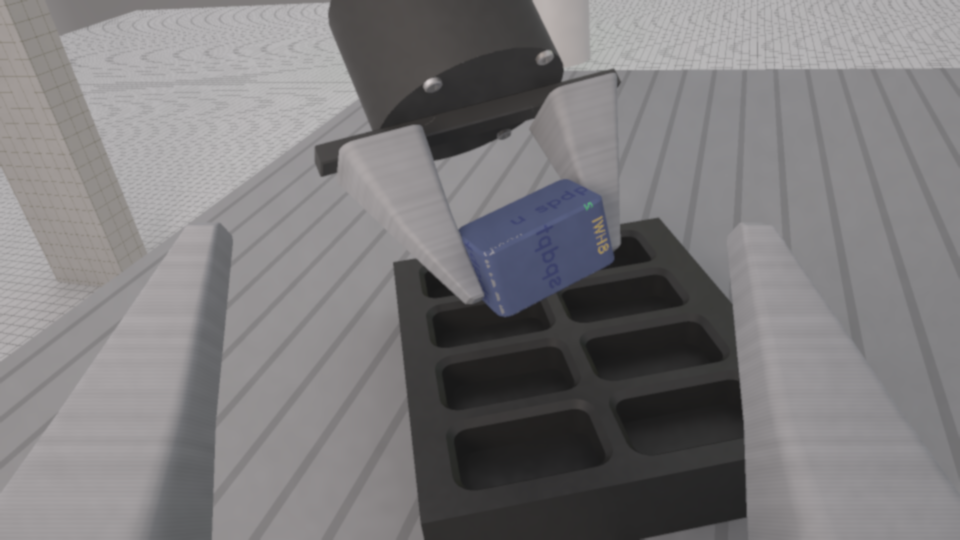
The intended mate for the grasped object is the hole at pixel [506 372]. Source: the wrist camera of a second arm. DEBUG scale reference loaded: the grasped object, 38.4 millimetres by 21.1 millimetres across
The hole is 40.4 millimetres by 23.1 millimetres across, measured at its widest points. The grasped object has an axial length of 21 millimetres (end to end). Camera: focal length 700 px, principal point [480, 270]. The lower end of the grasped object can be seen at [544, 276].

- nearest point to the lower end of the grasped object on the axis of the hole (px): [496, 280]
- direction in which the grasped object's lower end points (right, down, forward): [0.27, 0.82, 0.50]
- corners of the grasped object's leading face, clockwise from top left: [475, 291], [578, 239], [615, 261], [504, 319]
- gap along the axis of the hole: 35 mm
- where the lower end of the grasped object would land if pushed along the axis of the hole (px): [549, 368]
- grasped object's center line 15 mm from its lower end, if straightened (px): [541, 231]

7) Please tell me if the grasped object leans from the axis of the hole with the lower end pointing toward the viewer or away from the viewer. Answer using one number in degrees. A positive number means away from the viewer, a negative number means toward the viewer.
0

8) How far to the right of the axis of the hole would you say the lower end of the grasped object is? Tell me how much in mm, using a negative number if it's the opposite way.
+14

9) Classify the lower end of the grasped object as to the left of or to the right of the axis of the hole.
right
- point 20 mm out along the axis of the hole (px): [500, 321]
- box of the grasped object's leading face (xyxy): [475, 239, 615, 319]

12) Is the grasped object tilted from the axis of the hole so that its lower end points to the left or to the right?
right

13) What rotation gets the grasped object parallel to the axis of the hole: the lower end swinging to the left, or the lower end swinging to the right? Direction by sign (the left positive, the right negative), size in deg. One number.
+10

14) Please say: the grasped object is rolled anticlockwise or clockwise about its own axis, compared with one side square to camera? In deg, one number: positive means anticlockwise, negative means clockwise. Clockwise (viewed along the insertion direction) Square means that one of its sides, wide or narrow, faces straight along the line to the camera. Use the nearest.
+22

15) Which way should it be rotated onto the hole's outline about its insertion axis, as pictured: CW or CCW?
CW

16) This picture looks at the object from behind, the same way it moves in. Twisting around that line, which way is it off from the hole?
Counterclockwise.
